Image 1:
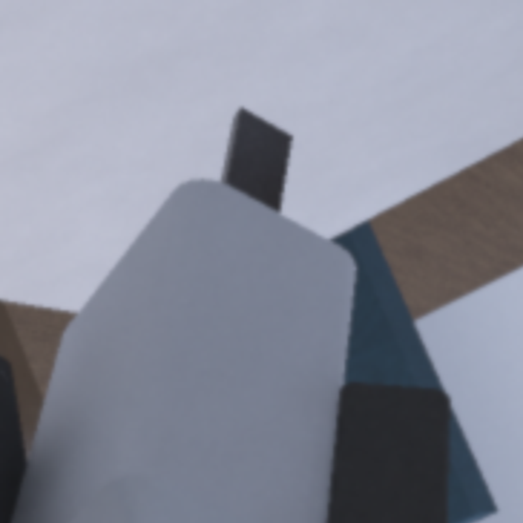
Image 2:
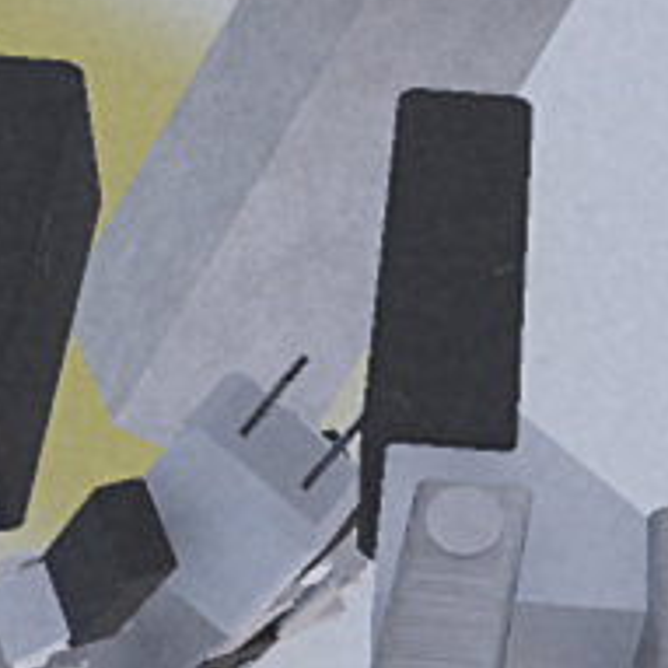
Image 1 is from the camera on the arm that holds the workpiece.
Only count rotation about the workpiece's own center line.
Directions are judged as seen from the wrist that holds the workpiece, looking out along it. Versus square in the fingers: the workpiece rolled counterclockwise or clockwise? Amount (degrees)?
Clockwise, 31°
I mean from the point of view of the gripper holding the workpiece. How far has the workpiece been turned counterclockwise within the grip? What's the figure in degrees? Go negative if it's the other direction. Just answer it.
-31
